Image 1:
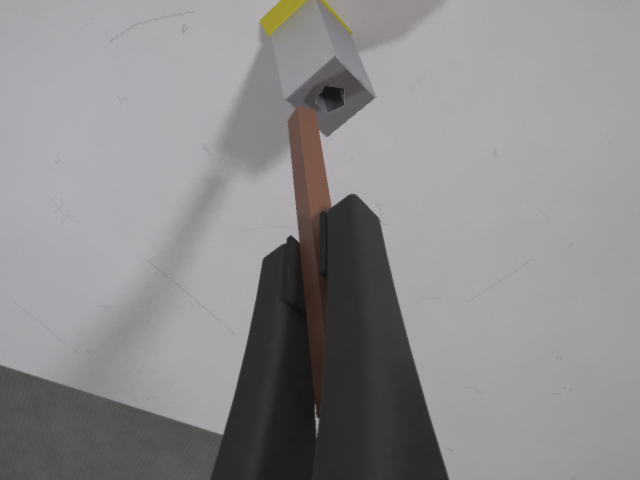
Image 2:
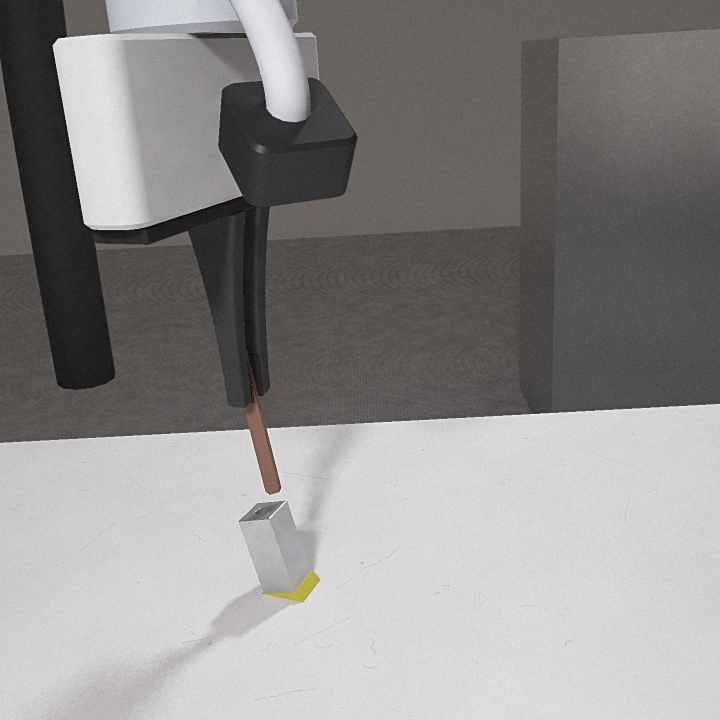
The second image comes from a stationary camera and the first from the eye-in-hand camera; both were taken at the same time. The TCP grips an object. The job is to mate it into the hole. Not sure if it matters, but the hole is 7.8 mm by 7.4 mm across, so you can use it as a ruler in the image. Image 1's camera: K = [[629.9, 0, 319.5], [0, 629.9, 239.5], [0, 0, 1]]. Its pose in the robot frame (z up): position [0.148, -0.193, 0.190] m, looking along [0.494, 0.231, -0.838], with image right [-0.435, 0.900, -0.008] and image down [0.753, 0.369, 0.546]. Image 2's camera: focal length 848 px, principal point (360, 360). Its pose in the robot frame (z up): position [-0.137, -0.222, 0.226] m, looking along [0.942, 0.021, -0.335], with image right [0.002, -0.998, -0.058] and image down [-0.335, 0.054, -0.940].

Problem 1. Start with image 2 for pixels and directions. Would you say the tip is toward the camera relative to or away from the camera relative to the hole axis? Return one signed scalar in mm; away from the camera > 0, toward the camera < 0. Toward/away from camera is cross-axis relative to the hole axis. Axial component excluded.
+3.0
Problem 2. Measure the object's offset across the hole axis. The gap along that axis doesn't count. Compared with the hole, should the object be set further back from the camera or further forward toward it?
Further forward
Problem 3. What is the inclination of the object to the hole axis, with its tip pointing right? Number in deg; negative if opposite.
-4
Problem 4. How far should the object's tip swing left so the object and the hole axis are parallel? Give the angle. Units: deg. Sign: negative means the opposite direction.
-4
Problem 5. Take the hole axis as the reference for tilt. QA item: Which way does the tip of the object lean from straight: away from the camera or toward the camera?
The tip leans 2° away from the camera.
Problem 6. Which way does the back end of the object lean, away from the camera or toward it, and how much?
Toward the camera, 2 degrees.
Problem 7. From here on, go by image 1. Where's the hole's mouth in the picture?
(331, 99)
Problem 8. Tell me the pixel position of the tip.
(303, 118)
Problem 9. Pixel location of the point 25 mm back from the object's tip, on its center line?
(311, 177)
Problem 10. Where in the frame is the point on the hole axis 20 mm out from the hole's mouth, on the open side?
(346, 144)
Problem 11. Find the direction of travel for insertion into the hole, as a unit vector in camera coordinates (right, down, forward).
[-0.15, -0.68, 0.71]
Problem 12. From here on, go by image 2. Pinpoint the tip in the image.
(273, 491)
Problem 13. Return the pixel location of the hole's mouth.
(262, 510)
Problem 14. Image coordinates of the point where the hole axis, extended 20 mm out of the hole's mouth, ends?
(248, 470)
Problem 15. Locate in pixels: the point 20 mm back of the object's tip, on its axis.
(263, 450)
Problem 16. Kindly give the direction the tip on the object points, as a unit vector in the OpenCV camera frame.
[0.21, 0.95, 0.25]
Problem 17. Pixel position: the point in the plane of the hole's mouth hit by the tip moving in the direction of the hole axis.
(277, 502)
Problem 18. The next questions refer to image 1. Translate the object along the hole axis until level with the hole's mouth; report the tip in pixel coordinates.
(300, 106)
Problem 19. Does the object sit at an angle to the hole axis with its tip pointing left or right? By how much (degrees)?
right, 3°
